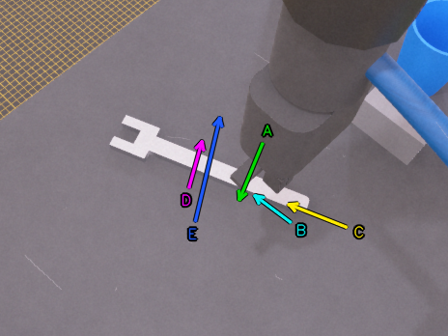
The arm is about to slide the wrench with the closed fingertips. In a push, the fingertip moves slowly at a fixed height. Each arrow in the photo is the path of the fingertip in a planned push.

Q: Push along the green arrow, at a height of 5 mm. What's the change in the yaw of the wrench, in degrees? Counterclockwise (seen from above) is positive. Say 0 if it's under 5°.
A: -19
